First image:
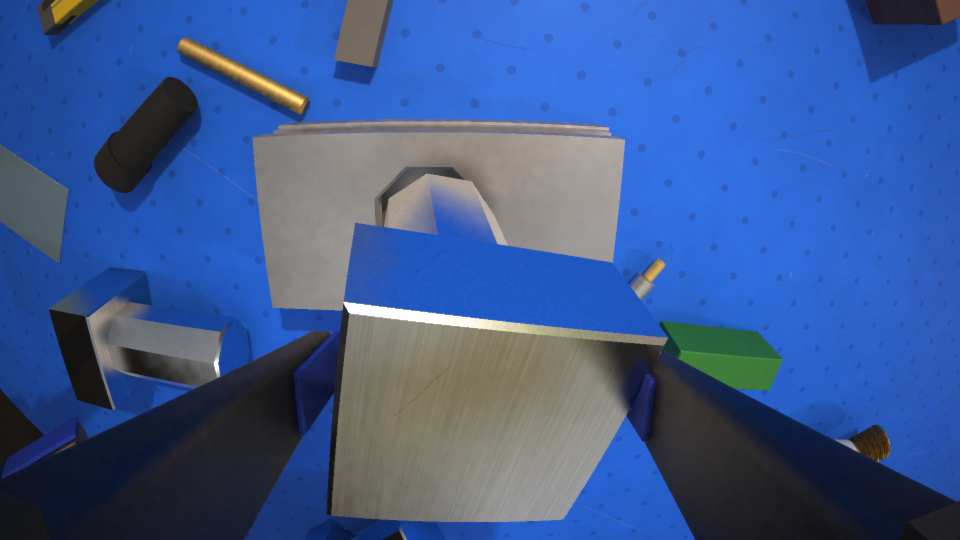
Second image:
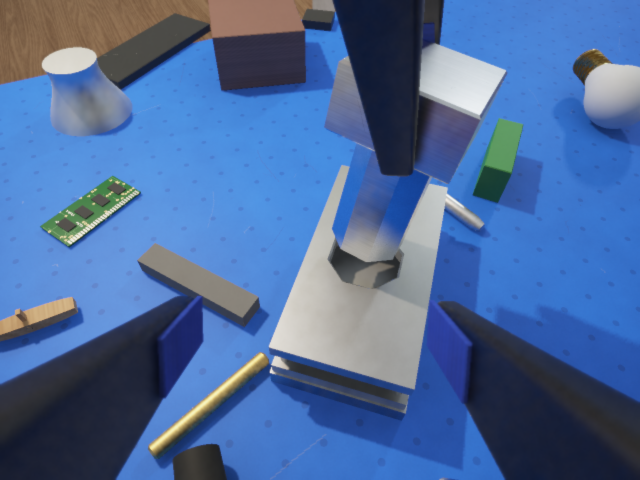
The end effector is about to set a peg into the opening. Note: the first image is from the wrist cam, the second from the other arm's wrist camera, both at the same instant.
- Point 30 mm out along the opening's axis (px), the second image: (372, 219)
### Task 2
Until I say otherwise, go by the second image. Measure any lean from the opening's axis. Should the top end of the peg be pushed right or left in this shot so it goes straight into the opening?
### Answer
Left.
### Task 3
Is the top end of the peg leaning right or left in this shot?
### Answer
Right.
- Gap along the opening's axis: 11 mm
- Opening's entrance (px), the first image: (429, 221)
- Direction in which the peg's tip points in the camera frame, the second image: [-0.19, 0.70, 0.68]
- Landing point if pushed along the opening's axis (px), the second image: (364, 250)
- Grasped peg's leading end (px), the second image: (366, 237)
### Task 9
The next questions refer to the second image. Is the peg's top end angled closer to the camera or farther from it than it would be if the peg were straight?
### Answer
It's angled farther from the camera.
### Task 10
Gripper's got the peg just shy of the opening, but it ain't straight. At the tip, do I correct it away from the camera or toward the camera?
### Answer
Away
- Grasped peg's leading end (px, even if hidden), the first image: (437, 225)
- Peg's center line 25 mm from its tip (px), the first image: (444, 261)
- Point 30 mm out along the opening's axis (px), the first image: (419, 250)
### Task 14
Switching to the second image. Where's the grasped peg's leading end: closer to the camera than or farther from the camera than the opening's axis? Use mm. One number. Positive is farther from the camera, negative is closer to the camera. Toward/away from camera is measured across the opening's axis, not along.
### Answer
4
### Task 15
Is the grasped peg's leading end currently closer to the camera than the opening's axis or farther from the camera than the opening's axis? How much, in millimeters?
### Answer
4 mm farther
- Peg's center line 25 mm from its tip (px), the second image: (379, 201)
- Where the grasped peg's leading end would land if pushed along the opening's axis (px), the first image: (440, 216)
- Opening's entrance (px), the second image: (366, 256)
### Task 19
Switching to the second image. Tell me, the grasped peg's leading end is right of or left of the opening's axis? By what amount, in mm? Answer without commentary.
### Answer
1 mm left
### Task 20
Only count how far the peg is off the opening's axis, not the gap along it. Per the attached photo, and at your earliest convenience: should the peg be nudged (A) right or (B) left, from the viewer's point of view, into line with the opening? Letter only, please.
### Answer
A
